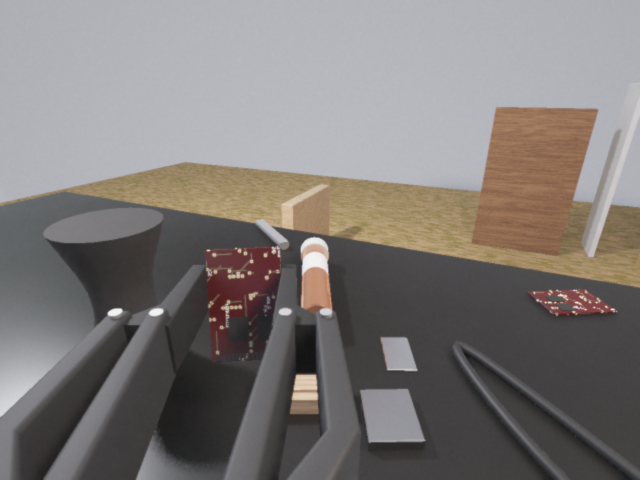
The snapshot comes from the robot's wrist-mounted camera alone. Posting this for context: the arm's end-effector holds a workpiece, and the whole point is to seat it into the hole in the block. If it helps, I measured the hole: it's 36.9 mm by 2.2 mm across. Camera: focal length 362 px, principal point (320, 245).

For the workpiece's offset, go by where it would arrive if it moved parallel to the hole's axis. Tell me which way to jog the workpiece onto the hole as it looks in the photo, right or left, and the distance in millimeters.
Right, 27 millimeters

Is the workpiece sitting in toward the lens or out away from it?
in

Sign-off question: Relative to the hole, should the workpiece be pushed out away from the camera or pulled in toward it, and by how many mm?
Out away from the camera, 12 mm

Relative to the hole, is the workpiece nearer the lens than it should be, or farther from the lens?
Nearer

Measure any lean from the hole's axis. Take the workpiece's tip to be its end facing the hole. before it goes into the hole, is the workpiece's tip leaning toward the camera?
yes

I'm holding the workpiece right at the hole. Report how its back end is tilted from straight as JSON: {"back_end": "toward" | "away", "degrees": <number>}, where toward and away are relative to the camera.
{"back_end": "away", "degrees": 21}
